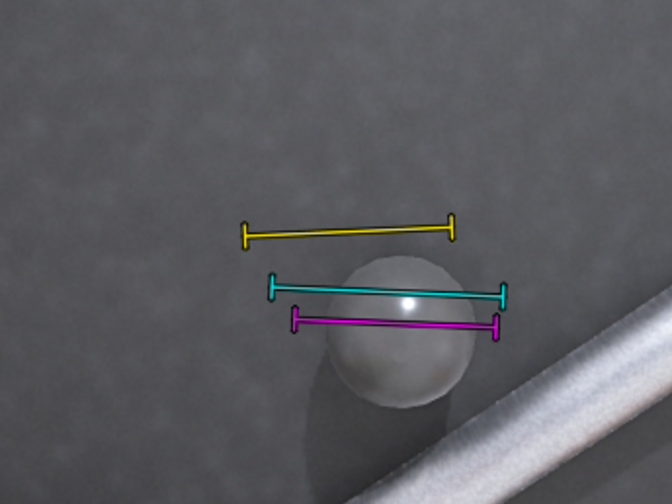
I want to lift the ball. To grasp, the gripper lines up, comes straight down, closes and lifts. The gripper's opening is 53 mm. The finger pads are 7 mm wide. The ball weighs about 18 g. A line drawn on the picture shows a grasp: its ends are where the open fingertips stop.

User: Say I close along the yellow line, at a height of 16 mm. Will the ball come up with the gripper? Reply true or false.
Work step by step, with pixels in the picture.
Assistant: Open fingertips: (245, 236) and (451, 227)
Way in: clear.
Between the pads: nothing. They close 3 mm to the side of it.
Answer: false
